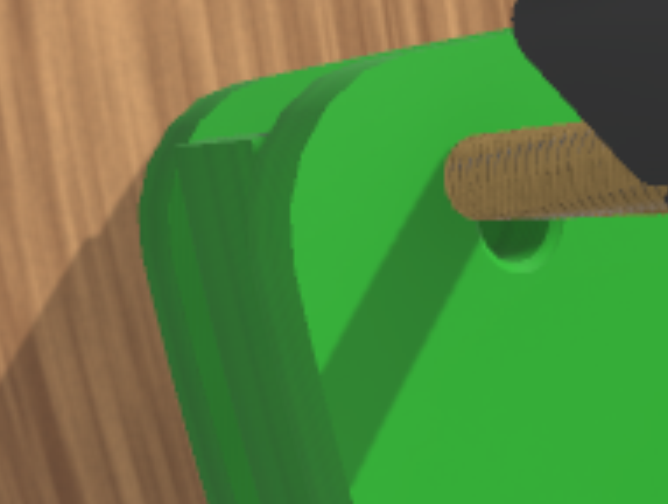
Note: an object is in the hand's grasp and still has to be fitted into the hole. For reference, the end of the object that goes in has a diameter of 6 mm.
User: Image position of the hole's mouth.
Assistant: (521, 216)
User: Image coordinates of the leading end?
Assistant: (476, 178)
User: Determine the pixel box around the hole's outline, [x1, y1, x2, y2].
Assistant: [485, 170, 556, 262]
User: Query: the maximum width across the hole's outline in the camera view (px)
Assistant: 92
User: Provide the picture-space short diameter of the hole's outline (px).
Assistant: 70
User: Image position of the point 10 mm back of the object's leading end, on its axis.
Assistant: (575, 170)
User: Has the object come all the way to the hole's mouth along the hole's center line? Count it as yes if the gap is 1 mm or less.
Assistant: Yes
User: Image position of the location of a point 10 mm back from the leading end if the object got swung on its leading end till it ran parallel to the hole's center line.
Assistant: (572, 176)
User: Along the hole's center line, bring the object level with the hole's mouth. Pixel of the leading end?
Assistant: (473, 178)
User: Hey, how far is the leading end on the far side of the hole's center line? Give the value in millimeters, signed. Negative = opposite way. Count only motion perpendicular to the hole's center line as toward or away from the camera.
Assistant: -4
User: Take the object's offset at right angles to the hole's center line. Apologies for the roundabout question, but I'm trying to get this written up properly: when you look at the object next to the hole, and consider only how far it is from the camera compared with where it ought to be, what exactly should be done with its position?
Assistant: Move it farther from the camera
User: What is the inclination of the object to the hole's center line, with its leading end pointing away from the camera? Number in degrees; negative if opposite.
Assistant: -2
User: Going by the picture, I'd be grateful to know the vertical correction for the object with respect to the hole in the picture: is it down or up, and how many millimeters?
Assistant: Down, 3 mm
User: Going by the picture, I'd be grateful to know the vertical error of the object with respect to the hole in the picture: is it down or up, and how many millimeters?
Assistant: Up, 3 mm
